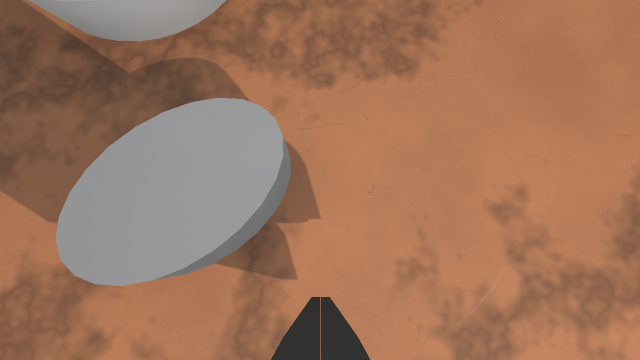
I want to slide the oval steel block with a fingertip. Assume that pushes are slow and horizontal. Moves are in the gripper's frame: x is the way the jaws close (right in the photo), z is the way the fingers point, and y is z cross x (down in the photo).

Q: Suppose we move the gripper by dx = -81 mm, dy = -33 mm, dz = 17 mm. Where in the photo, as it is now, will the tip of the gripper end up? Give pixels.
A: [122, 213]

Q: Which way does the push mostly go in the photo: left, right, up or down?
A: left

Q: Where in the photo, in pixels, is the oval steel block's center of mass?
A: [190, 193]

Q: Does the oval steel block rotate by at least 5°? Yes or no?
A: Yes

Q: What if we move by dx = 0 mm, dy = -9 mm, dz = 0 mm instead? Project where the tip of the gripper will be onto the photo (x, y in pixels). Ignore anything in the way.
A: [320, 289]

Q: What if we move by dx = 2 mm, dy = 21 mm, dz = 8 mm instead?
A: [326, 340]
